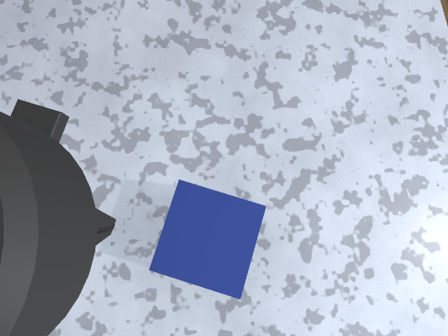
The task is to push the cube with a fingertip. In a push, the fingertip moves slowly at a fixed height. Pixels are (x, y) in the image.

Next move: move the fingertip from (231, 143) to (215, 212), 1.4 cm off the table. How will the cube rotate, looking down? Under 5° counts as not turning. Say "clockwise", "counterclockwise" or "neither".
neither
